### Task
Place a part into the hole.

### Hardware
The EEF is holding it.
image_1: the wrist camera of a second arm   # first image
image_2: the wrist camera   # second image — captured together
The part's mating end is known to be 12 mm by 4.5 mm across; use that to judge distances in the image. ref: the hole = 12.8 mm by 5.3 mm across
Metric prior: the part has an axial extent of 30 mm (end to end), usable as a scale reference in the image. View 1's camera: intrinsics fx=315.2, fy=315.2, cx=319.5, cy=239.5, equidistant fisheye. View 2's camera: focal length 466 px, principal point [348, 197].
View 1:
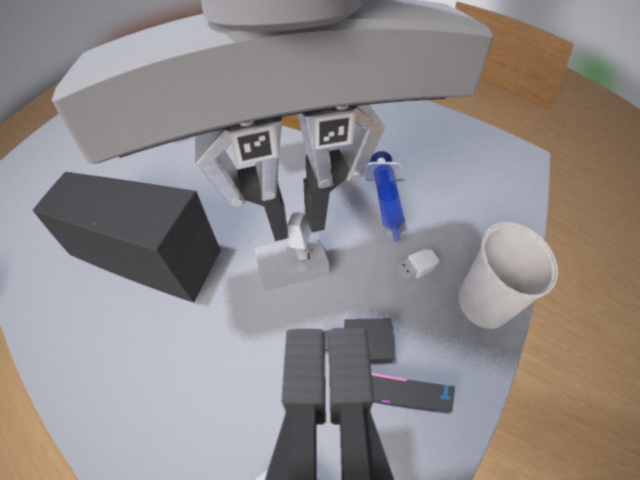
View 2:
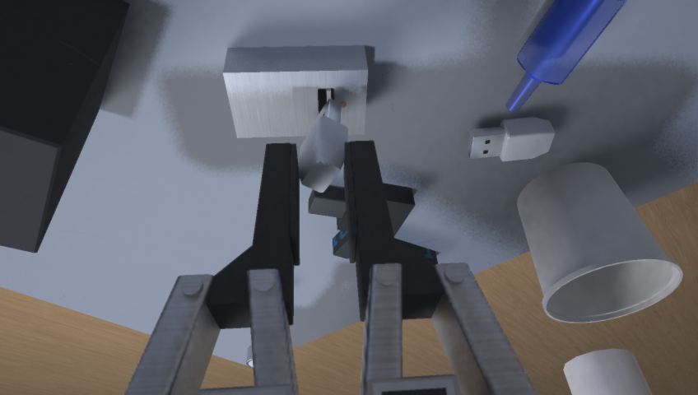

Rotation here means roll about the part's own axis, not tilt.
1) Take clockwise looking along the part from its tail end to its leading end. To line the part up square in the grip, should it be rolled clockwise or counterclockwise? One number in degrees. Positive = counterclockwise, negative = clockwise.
30

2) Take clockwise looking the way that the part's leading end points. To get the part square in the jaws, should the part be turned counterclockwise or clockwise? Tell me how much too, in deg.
30° counterclockwise

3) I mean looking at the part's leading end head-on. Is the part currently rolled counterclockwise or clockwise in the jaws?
counterclockwise
